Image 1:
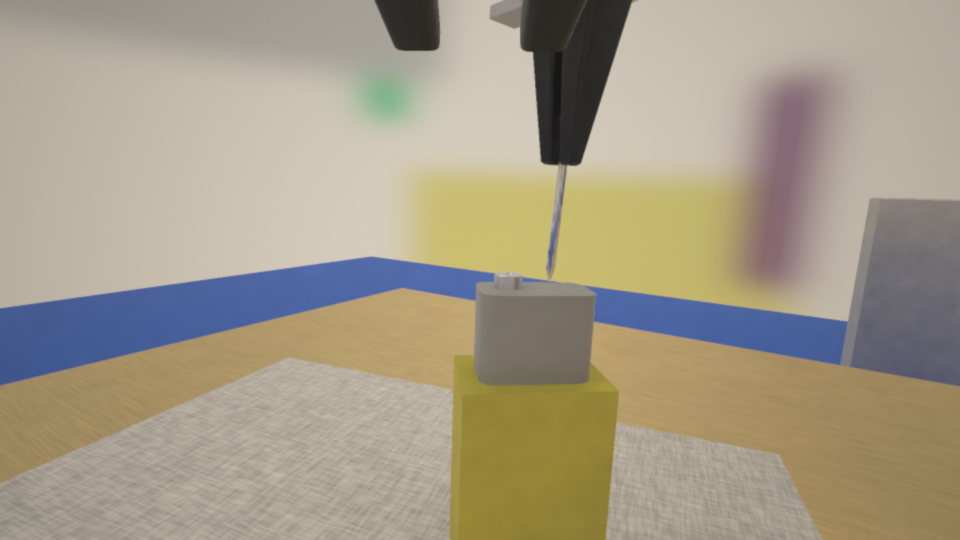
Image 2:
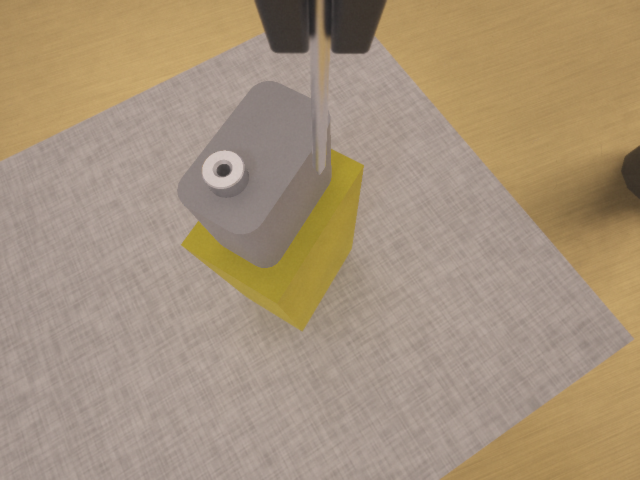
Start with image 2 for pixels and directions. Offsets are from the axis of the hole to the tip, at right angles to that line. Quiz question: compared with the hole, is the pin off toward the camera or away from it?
Toward it
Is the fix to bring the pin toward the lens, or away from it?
Away from the lens, 12.5 mm.
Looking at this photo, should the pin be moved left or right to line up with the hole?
It should be moved left.
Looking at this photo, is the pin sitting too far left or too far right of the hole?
It's sitting too far right.
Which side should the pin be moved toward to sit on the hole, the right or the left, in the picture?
left
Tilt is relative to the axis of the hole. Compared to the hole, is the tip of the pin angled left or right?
Left.
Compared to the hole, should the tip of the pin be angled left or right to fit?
Right.
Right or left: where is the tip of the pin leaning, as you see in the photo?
left
